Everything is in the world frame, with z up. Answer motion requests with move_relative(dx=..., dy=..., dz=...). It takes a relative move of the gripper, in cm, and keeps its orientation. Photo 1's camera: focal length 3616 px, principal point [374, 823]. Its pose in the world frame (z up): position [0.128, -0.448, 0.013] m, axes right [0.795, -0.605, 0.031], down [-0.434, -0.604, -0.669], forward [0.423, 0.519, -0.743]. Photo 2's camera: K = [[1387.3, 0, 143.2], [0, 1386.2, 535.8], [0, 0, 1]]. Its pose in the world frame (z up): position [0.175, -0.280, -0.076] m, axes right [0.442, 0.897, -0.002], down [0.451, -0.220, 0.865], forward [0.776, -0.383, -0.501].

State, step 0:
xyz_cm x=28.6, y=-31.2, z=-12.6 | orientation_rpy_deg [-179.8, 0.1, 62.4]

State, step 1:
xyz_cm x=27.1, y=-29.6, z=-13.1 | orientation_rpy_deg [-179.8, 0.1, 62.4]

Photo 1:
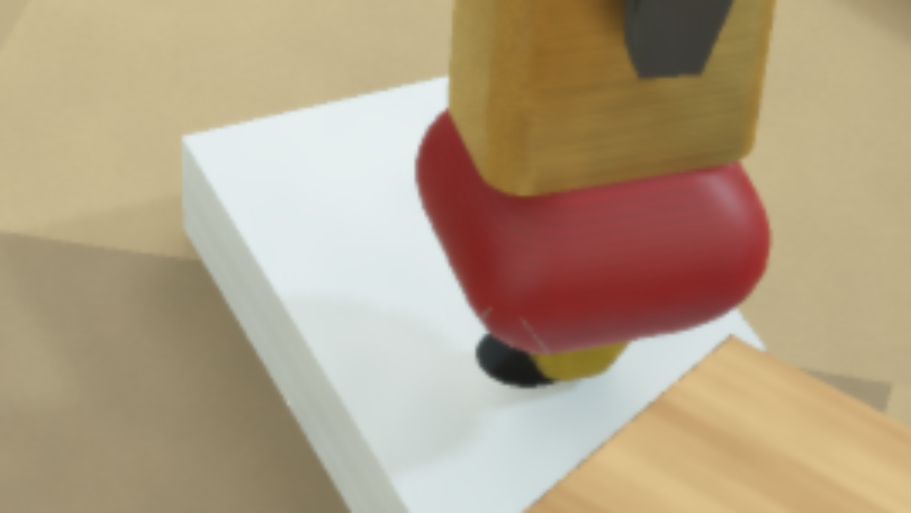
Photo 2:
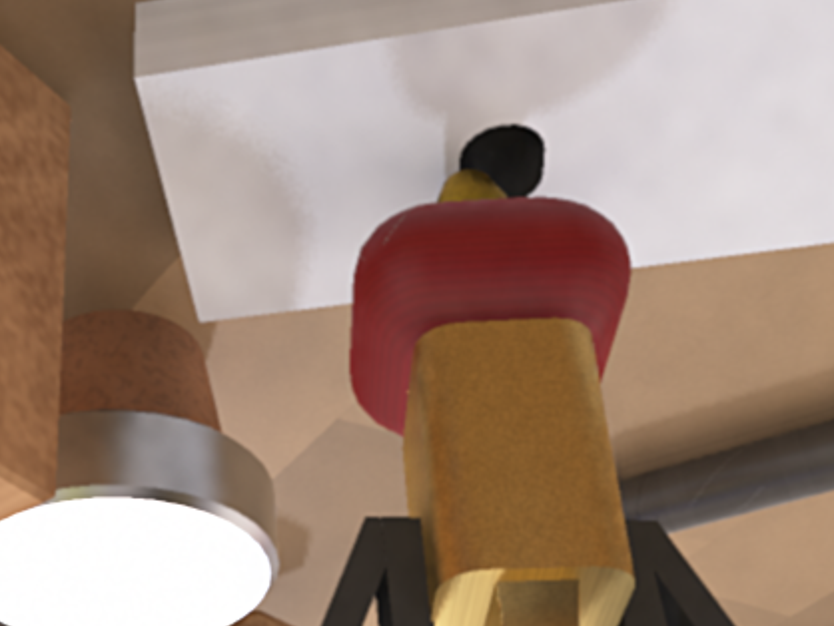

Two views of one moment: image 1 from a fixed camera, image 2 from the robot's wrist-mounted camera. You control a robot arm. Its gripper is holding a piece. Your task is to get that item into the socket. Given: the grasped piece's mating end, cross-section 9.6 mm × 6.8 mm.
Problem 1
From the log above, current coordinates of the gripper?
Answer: x=27.1, y=-29.6, z=-13.1
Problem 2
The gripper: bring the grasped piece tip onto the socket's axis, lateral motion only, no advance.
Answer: move_relative(dx=0.0, dy=0.3, dz=0.0)
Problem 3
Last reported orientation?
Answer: [-179.8, 0.1, 62.4]
